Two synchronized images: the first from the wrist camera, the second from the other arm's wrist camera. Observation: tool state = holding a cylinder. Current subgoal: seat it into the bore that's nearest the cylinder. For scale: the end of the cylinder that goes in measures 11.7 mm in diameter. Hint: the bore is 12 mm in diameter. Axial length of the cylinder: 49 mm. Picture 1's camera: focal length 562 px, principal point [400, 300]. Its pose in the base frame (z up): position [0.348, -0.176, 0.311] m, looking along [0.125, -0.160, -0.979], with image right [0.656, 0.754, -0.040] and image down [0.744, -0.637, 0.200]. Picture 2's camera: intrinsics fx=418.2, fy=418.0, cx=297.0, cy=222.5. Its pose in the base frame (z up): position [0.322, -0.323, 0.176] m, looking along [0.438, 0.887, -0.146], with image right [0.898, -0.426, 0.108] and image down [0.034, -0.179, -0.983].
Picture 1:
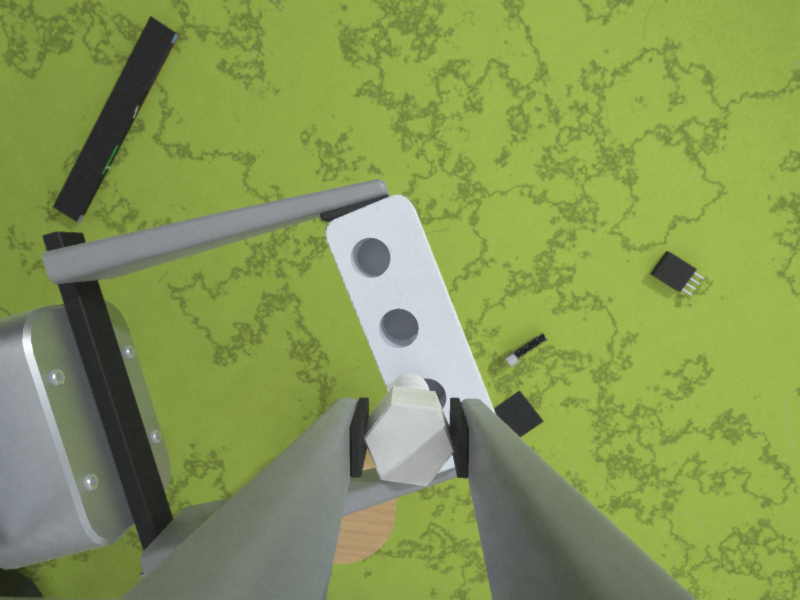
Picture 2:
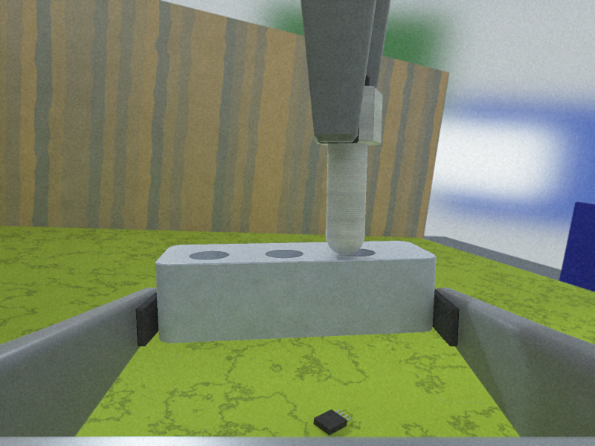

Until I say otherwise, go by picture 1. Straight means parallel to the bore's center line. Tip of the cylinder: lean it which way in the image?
Right
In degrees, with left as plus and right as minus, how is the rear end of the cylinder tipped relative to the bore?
-3°
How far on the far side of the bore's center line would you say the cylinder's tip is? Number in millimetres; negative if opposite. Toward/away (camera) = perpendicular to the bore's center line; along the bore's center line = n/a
-2.1
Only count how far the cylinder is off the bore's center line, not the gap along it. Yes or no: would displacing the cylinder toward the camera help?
No
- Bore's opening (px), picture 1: [426, 397]
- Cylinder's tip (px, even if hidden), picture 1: [409, 388]
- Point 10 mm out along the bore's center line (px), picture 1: [425, 407]
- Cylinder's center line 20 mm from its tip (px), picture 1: [409, 407]
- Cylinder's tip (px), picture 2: [344, 254]
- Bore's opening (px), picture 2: [356, 252]
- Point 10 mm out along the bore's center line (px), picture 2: [357, 220]
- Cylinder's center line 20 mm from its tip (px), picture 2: [346, 189]
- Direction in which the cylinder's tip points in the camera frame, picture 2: [-0.02, 1.00, 0.10]
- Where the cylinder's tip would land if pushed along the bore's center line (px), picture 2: [344, 255]
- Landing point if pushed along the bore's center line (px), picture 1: [409, 388]
